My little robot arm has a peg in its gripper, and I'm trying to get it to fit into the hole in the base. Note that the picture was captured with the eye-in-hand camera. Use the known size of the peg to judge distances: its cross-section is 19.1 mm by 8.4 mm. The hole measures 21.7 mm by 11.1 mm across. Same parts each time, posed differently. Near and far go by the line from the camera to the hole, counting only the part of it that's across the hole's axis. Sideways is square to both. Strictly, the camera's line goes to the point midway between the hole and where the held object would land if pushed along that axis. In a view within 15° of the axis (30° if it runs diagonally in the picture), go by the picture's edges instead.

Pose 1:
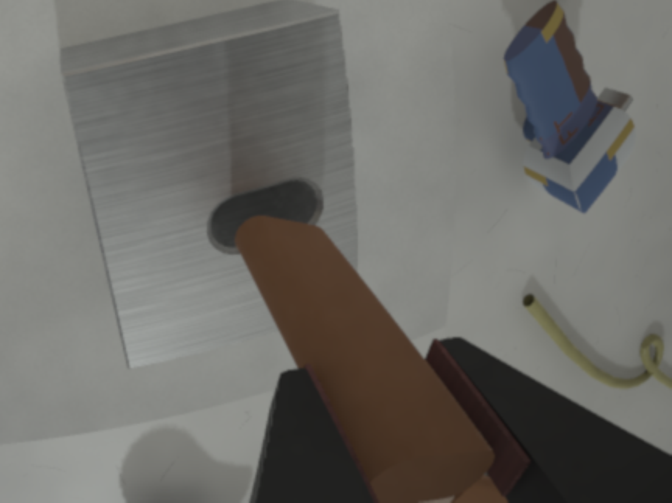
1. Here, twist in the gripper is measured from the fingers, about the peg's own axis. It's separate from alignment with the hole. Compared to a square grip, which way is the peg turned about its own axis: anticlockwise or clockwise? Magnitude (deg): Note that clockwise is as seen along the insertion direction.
15 degrees clockwise
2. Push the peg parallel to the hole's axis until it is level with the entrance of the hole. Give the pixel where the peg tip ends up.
(276, 232)

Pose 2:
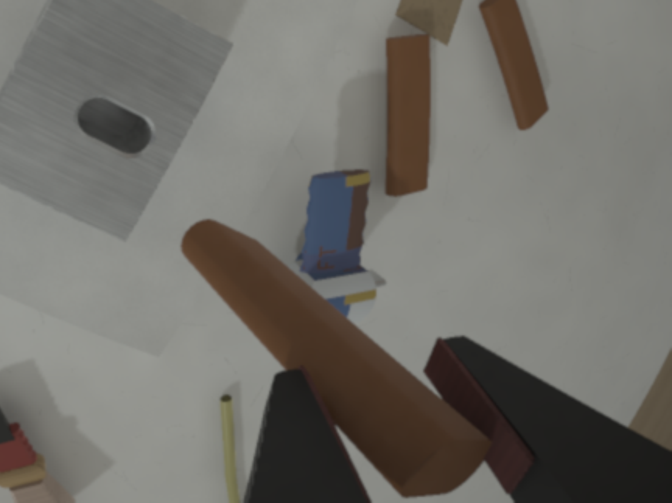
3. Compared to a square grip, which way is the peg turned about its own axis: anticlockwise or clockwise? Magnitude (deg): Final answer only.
32 degrees clockwise
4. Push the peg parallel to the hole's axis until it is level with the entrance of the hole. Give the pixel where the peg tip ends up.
(154, 161)

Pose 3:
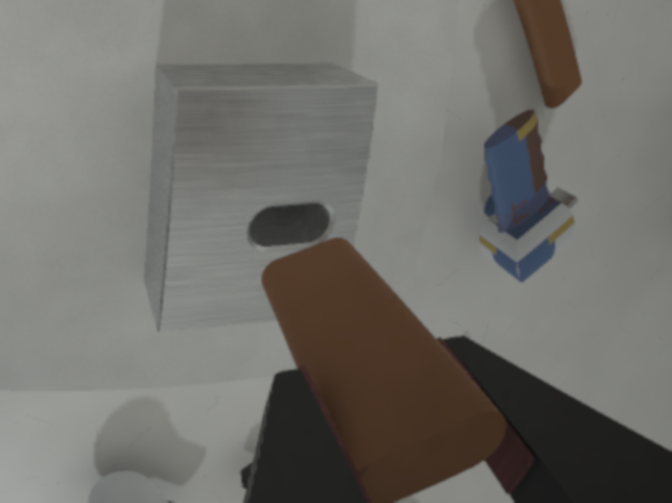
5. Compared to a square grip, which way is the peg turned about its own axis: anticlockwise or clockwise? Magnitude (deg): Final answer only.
19 degrees anticlockwise
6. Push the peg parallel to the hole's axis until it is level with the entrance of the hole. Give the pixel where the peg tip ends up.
(258, 203)
